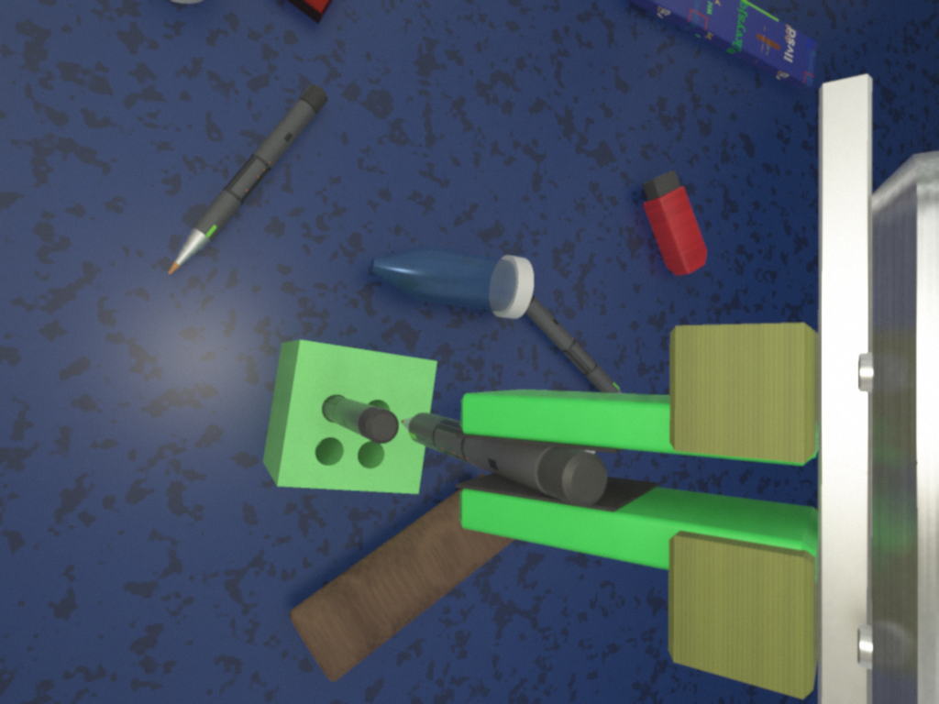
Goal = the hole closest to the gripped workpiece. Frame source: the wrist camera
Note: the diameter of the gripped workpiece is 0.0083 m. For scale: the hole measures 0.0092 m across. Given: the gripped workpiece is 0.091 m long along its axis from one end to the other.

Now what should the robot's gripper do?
It's lined up and straight, so push it straight in.

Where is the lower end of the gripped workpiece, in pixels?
(402, 421)

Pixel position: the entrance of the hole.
(377, 413)

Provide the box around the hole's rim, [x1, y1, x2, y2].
[363, 399, 390, 427]

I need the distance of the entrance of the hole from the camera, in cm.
19.8 cm

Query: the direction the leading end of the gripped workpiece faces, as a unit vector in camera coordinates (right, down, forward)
[-0.42, 0.01, 0.91]

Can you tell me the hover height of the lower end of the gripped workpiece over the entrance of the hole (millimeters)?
26 mm

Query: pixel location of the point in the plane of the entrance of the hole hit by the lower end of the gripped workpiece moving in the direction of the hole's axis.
(377, 413)

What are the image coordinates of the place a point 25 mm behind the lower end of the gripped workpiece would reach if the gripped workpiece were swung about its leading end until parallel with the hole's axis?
(433, 431)
